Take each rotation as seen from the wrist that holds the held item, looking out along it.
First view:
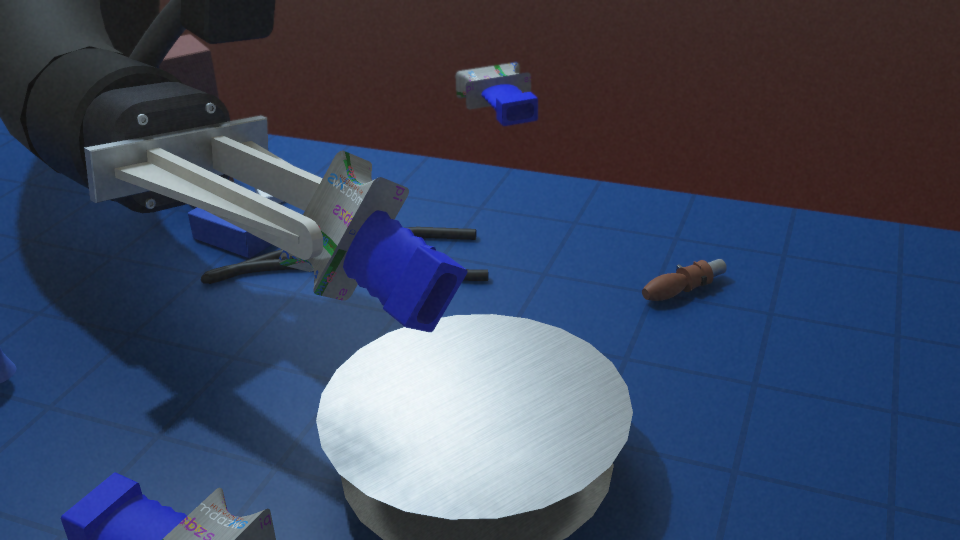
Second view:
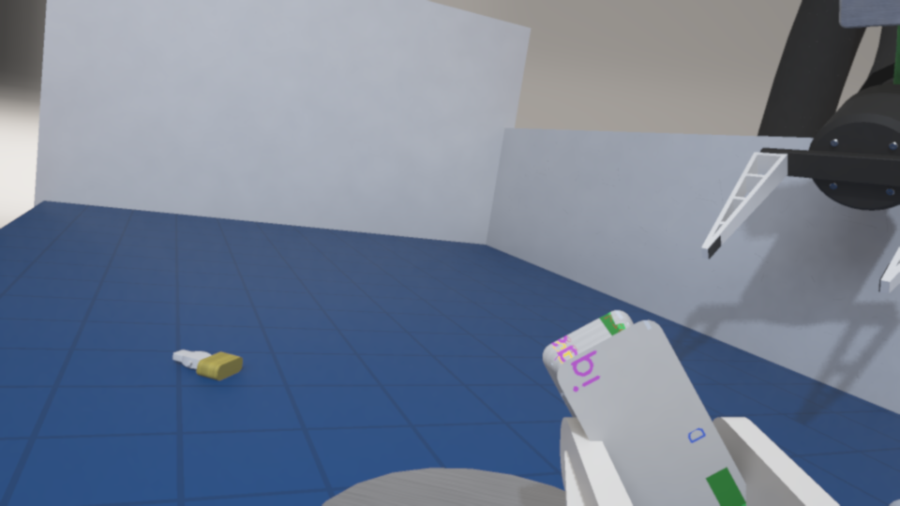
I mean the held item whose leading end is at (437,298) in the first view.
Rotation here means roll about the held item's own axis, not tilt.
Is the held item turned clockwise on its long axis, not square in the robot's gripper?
no
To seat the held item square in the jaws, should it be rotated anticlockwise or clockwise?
clockwise
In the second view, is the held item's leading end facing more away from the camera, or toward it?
away
